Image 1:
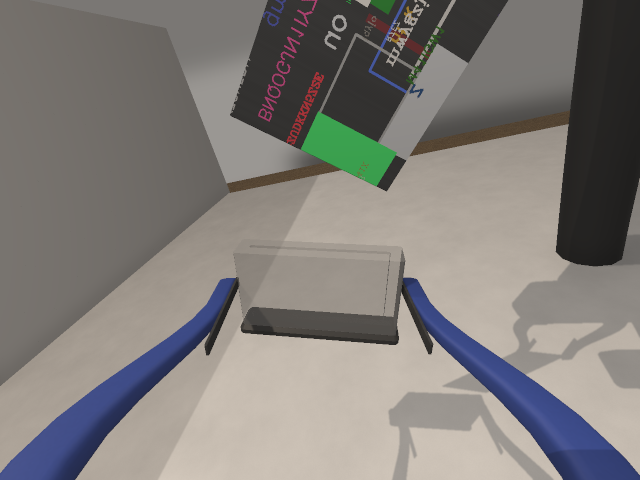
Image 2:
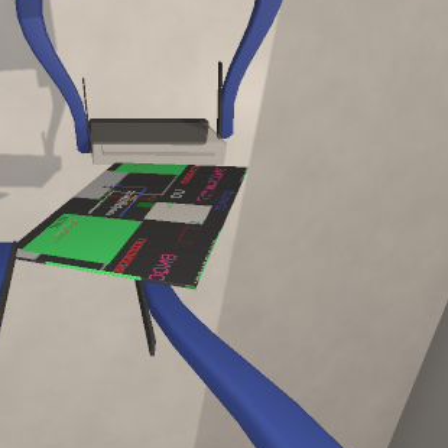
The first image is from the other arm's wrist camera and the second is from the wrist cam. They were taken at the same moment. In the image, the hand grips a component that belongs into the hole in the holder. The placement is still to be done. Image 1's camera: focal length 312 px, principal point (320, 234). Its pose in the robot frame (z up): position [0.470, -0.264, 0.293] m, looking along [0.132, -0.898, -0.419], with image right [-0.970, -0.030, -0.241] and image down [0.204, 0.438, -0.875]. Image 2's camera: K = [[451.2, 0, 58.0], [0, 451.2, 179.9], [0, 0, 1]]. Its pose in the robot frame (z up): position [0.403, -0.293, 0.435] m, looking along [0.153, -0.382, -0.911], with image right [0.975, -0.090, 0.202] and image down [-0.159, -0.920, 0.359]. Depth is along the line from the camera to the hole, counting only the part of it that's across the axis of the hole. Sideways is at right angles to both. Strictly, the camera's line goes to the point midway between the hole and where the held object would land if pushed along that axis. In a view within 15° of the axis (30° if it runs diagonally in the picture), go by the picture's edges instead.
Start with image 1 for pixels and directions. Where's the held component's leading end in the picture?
(313, 155)
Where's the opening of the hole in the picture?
(318, 249)
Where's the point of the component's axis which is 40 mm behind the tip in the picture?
(380, 16)
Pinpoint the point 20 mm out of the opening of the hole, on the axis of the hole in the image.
(318, 201)
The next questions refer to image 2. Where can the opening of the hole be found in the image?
(158, 153)
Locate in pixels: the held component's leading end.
(177, 165)
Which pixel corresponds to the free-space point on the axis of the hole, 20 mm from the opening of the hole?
(166, 168)
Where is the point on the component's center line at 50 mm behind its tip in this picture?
(135, 214)
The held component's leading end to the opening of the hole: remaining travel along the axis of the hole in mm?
38.0 mm
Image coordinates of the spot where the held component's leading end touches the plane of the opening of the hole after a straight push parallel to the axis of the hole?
(160, 137)
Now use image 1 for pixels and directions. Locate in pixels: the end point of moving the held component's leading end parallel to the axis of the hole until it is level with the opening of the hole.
(314, 260)
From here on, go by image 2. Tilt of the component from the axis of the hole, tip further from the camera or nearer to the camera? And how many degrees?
Further, 14.8°
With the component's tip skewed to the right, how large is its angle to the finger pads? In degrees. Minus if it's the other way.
26.8
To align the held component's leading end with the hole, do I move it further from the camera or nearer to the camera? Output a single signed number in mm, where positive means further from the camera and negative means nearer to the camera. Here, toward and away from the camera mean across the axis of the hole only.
7.0
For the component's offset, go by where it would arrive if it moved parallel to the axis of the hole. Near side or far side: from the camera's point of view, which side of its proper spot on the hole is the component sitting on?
Near side
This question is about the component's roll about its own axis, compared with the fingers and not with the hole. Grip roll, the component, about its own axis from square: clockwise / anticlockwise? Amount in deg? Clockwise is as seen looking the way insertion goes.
Anticlockwise, 7.7°
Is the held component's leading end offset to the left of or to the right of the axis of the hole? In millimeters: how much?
Right, 4.6 mm
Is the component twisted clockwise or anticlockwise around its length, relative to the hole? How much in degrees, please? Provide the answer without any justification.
Anticlockwise, 7.8°
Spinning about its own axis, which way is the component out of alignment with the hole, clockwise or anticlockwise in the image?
It's out anticlockwise.
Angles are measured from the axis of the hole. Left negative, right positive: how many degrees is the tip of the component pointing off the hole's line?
22.6°
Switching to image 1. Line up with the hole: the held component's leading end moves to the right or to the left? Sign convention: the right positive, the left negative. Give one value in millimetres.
1.4
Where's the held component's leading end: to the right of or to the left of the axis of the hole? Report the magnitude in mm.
Left, 1.4 mm
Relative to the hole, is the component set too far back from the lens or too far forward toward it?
Too far forward toward the lens, 8.2 mm.
